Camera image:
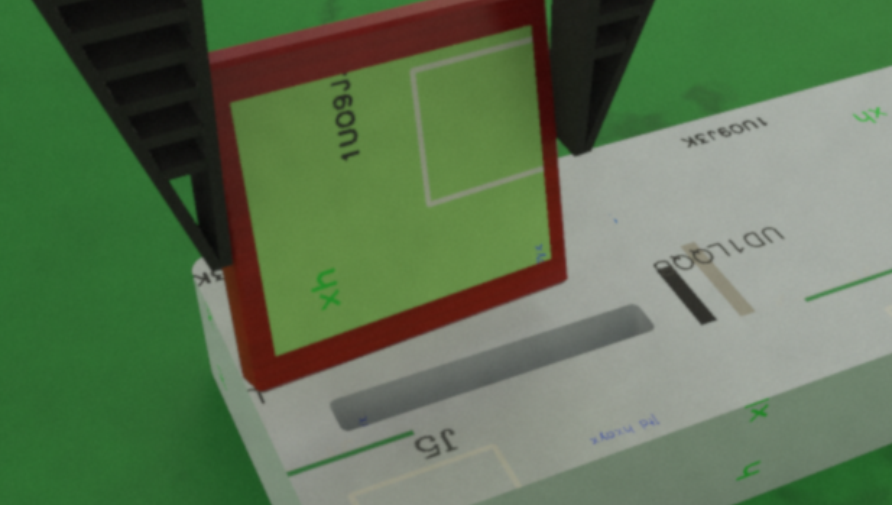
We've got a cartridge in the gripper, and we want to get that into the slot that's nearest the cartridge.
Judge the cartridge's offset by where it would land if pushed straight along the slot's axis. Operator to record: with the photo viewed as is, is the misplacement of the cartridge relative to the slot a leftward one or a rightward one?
Leftward
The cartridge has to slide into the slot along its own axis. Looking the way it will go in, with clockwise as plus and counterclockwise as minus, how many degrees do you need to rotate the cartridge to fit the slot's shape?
+9°
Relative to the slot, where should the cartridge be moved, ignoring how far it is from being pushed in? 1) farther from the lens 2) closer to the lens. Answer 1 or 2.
1
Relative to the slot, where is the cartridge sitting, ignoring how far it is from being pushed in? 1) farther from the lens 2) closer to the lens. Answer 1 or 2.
2
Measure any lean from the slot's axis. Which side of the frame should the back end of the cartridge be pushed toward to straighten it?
Right
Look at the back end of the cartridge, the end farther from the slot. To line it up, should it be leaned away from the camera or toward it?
Toward it
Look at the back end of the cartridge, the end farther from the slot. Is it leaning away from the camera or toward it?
Away
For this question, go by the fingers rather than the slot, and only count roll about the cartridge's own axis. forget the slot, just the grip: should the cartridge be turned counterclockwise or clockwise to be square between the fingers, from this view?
clockwise
